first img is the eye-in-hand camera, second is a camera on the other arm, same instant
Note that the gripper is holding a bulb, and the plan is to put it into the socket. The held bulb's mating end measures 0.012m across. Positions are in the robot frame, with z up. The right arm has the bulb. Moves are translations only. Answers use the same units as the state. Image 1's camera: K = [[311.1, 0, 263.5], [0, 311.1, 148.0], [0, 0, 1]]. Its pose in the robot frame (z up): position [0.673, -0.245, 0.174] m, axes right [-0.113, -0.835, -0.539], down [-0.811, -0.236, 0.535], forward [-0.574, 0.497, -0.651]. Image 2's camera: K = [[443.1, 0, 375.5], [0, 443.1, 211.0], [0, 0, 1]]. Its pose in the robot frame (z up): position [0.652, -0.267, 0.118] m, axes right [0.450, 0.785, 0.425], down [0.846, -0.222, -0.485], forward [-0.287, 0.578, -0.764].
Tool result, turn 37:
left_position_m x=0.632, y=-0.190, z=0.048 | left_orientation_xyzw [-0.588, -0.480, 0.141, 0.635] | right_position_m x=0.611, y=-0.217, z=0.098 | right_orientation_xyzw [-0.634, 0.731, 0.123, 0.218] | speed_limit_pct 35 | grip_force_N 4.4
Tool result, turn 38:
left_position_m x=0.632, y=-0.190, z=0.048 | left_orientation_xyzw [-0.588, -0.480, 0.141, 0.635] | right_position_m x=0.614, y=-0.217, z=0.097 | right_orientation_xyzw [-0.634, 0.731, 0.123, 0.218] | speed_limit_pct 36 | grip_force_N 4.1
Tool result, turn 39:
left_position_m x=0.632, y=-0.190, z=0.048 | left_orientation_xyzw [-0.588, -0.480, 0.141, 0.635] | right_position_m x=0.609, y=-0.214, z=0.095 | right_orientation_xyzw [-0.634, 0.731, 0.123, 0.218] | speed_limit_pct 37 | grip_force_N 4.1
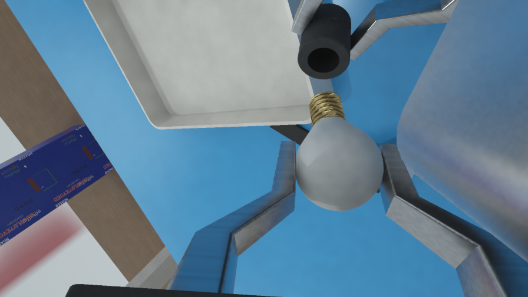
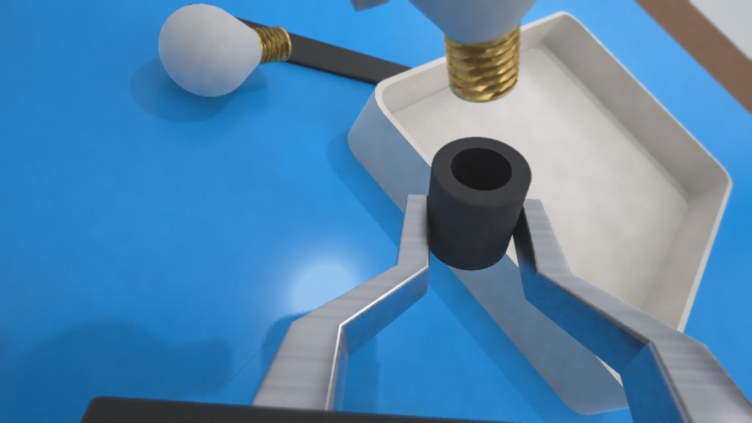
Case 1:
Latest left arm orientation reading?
[-0.588, -0.480, 0.141, 0.635]
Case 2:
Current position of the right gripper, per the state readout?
x=0.609, y=-0.214, z=0.095
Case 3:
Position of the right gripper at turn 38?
x=0.614, y=-0.217, z=0.097
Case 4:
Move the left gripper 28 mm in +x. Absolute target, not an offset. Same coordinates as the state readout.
x=0.660, y=-0.190, z=0.048
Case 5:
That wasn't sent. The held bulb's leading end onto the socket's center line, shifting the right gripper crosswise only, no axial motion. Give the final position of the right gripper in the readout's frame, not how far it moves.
x=0.611, y=-0.213, z=0.096
